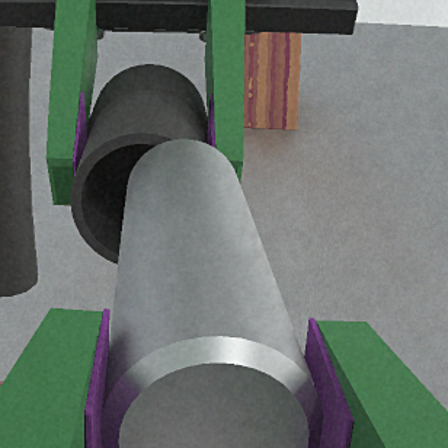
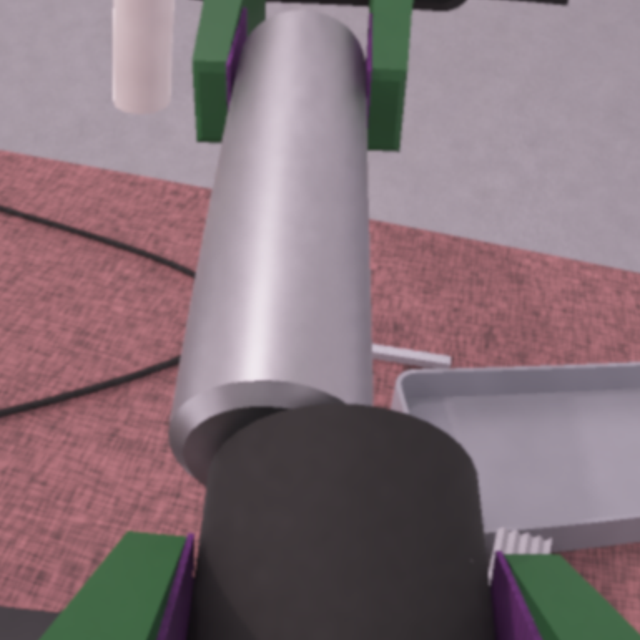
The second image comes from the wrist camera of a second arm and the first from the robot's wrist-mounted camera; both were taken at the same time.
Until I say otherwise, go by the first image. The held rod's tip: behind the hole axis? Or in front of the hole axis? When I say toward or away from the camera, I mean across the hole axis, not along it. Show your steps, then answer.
The first image: tip at [183, 191], hole at [142, 203]
The second image: tip at [269, 460], hole at [343, 494]
Let g be the gap along the axis, d the offset away from the first image's camera, and s the offset to the right in the first image
s ≈ 8.7 mm
In the first image it looks -3.3 mm out along the axis: 0.35 g + 0.93 d - 0.07 s = -3.3
In the second image it looks 3.7 mm out along the axis: 0.8 g - 0.59 d + 0.04 s = 3.7
Solving: g = 1.6 mm, d = -3.5 mm
Answer: in front

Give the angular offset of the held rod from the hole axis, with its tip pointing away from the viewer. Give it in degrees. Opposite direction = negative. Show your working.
Tip at [183, 191]
50 mm back along its center line: [194, 284]
If it were straight, that would be at [189, 299]
The difference has a component of 14.6 px toward the viewer
At about 5.67 px/mm, that's 14.6 / 5.67 = 2.6 mm
Its rear end leans asin(2.6 / 50) = 3° that way, so its tip points away from the viewer
Answer: 3

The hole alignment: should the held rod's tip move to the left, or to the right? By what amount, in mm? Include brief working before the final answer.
Tip at [183, 191], hole at [142, 203]
Gap along the axis ≈ 1.5 mm
Pushed straight in, it lands at [183, 189]
Its miss has a component of 40.0 px to the right
Scale that way ≈ 4.58 px/mm
Offset = 40.0 / 4.58 = 8.7 mm
Answer: left, 8.7 mm
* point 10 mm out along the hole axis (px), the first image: [141, 220]
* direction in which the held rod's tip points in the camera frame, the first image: [-0.11, -0.19, 0.98]
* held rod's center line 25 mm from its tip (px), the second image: [281, 309]
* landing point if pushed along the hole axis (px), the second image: [269, 471]
